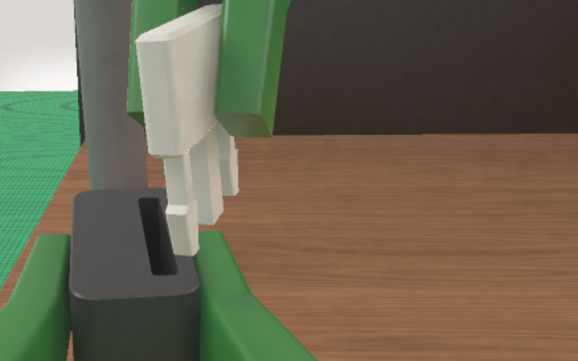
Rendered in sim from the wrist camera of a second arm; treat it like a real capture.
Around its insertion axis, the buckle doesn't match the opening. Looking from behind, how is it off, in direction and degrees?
Clockwise by 28°

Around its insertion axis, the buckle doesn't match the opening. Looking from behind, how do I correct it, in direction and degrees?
Counter-clockwise by 28°

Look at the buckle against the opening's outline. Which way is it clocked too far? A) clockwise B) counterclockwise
A

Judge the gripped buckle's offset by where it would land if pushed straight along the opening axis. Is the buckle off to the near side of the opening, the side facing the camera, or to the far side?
near

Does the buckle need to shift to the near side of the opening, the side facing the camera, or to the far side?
far

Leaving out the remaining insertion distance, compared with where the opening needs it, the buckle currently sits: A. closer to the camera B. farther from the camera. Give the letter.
A

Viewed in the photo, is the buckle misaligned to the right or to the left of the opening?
Right

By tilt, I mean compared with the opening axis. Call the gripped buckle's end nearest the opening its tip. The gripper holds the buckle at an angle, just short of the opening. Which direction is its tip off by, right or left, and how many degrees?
Right, 6 degrees

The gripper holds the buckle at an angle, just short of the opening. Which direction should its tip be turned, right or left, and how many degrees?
Left, 6 degrees

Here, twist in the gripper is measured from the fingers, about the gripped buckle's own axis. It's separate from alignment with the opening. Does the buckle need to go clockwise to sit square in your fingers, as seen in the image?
No

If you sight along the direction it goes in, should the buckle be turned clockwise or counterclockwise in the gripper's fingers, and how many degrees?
Counterclockwise, 5 degrees

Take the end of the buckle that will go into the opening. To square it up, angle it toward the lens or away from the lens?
Away from the lens

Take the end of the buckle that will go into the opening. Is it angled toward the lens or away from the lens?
Toward the lens

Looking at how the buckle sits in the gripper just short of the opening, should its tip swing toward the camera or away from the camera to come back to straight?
Its tip should swing 2° away from the camera.
